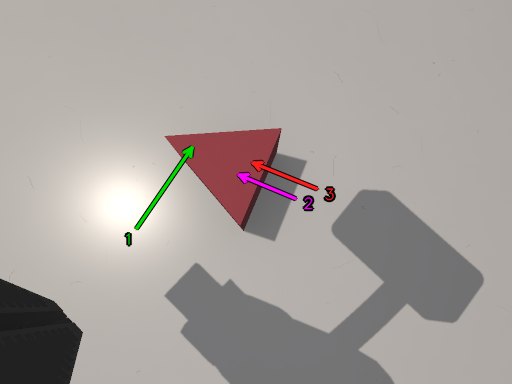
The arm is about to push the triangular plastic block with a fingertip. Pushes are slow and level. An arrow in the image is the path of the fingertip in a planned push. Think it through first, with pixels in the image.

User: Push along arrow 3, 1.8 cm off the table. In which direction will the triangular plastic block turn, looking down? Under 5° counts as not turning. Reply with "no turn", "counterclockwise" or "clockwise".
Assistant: Center of mass: (231, 172)
Path: (316, 188) to (253, 163)
Looking along the push, its line passes 1.0 cm right of the center of mass.
Pushing on the right turns it counterclockwise.
Answer: counterclockwise
